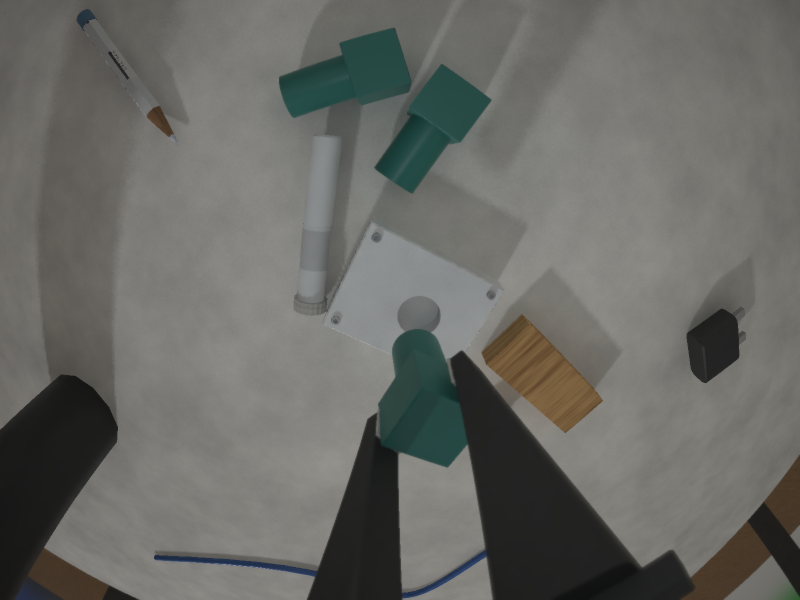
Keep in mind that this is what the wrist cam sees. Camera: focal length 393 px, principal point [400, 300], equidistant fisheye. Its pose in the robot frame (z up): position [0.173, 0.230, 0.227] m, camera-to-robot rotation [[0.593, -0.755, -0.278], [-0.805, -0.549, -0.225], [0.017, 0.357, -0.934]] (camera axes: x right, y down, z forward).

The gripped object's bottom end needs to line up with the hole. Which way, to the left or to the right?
Right
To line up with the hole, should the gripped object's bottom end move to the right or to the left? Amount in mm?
Right, 3.4 mm
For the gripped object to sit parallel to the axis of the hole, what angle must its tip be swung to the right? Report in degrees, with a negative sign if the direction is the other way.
4
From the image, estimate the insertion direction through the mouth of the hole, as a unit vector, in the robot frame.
[0.00, 0.00, -1.00]
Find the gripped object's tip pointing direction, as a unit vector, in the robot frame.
[-0.03, 0.06, -1.00]
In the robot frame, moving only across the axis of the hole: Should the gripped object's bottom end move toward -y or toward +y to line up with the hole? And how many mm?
+y, 0.4 mm
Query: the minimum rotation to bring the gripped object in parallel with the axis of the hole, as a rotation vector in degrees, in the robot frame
[-3, -2, 0]
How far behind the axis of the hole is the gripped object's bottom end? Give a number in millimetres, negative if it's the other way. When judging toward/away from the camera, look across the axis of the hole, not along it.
4.1
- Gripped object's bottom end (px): [416, 350]
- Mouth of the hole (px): [419, 316]
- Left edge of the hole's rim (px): [397, 319]
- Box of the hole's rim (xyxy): [397, 296, 440, 335]
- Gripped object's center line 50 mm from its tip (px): [434, 424]
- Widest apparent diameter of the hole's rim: 44 px
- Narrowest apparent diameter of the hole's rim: 40 px
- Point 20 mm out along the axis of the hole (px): [421, 334]
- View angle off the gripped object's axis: 30°
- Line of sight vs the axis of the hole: 24°
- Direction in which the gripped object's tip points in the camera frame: [-0.09, -0.36, 0.93]
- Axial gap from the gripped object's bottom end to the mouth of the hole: 27.3 mm
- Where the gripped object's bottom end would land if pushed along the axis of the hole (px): [413, 324]
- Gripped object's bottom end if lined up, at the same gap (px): [423, 341]
